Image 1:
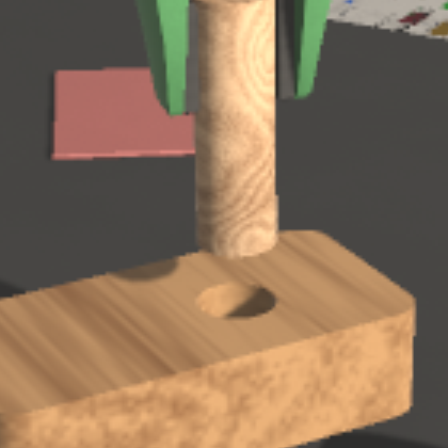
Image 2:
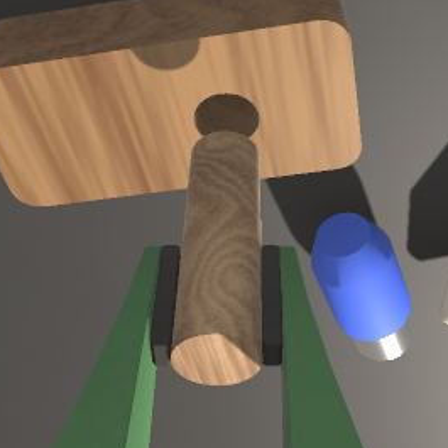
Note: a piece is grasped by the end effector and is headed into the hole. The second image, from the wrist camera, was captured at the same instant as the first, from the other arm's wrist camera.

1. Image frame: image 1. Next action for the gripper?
It's lined up and straight, so slide it straight in.
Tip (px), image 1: [236, 240]
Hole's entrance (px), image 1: [236, 300]
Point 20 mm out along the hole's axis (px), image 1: [235, 171]
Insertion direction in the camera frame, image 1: [0.02, 0.88, 0.47]
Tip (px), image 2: [225, 157]
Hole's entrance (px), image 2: [226, 119]
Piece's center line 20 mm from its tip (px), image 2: [221, 254]
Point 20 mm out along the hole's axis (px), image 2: [223, 204]
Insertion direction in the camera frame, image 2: [-0.01, -0.62, 0.79]
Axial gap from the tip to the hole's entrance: 9.6 mm
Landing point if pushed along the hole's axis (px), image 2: [226, 119]
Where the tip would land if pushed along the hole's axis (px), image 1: [236, 300]
